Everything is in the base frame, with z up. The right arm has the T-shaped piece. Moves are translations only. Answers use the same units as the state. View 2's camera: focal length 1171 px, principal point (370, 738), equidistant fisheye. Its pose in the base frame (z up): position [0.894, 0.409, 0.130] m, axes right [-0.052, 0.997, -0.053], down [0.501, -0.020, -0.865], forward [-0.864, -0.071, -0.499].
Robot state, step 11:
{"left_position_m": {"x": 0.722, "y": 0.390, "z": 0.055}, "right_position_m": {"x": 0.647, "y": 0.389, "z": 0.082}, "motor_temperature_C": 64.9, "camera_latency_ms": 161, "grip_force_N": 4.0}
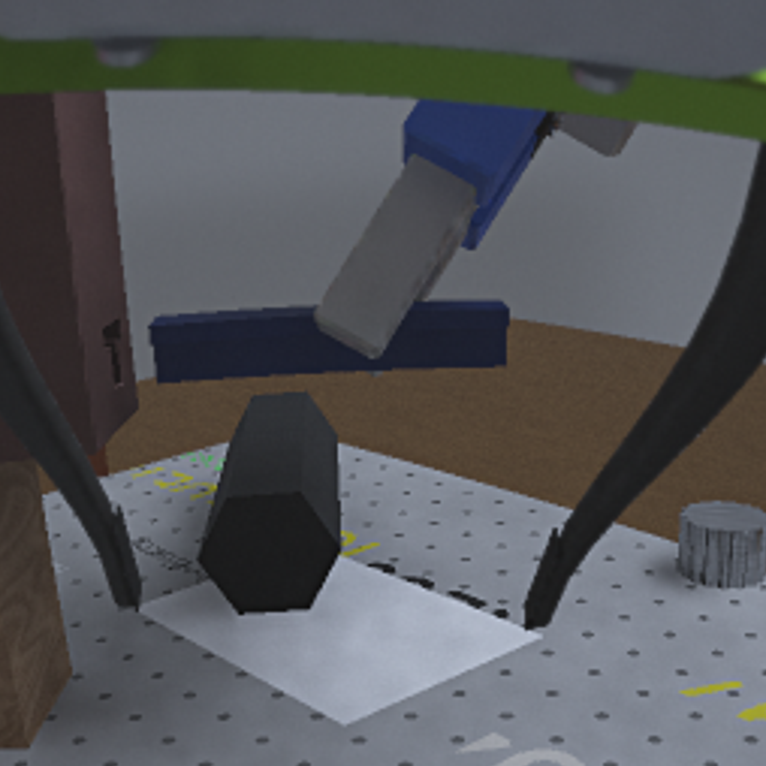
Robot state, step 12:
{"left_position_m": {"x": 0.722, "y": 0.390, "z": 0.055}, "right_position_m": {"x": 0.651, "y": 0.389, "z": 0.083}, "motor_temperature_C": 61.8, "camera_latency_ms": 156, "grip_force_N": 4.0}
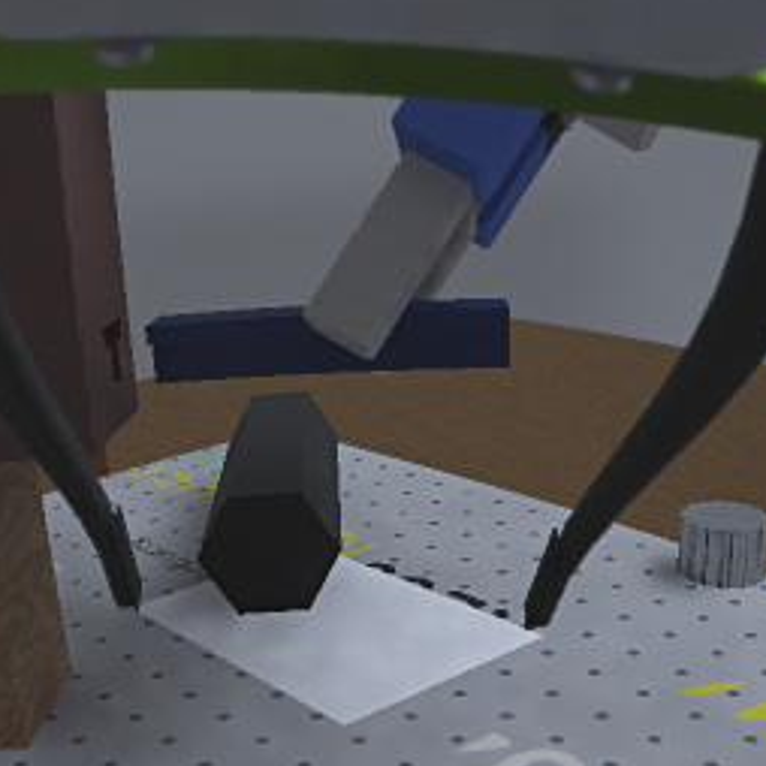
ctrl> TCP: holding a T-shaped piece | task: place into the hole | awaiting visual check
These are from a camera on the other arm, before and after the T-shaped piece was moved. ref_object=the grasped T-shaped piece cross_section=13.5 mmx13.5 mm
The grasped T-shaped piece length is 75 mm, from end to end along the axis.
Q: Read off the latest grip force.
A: 4.0 N

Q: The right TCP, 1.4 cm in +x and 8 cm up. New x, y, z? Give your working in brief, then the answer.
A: Now at {"x": 0.651, "y": 0.389, "z": 0.083}
Move by {"x": 0.014, "y": 0.000, "z": 0.080}
x: 0.651 + 0.014 = 0.665
y: 0.389 + 0.000 = 0.389
z: 0.083 + 0.080 = 0.163
Answer: {"x": 0.665, "y": 0.389, "z": 0.163}
